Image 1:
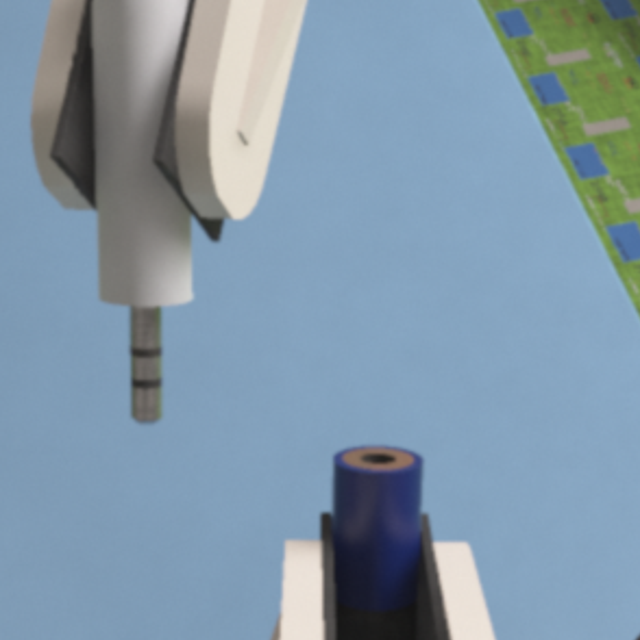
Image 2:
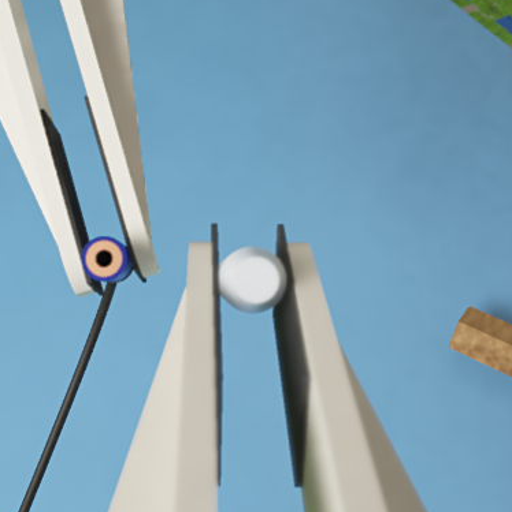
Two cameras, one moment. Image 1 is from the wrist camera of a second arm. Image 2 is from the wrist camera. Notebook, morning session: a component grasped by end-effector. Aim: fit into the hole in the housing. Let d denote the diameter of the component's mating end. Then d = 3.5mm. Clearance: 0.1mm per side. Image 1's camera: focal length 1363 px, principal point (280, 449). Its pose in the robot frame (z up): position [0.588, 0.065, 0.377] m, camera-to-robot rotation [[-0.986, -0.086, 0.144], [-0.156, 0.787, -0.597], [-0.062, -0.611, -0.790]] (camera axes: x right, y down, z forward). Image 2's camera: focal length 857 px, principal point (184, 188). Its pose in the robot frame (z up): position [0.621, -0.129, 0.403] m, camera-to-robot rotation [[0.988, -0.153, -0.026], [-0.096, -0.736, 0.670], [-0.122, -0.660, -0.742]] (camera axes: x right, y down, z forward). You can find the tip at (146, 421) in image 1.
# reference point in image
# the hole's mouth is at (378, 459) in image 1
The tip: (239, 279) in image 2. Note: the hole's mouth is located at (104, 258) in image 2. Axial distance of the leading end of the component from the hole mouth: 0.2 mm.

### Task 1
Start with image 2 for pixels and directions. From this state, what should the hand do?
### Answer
Move the component 27.7 mm to the left and 4.2 mm toward the top of the picture. Then guide it straight in.
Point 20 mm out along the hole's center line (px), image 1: (384, 267)
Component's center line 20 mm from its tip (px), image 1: (144, 243)
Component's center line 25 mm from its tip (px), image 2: (245, 279)
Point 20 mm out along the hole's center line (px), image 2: (92, 254)
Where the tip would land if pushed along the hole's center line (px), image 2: (239, 279)
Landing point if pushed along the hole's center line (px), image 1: (146, 422)
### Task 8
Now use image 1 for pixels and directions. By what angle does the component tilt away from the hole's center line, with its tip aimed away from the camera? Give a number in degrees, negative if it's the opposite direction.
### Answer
-1
